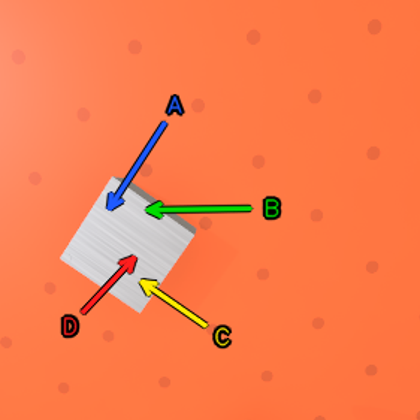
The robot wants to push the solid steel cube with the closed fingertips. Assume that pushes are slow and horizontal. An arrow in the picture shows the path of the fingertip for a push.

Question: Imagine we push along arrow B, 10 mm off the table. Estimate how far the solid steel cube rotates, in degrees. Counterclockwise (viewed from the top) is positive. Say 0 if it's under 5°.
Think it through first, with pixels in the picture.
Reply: The push goes from (249, 208) to (148, 210).
In the picture, it goes mostly left.
The center of mass is at (133, 242).
The push's line passes above the center of mass.
Pushing left, above the center of mass, turns it counterclockwise.
Answer: 20
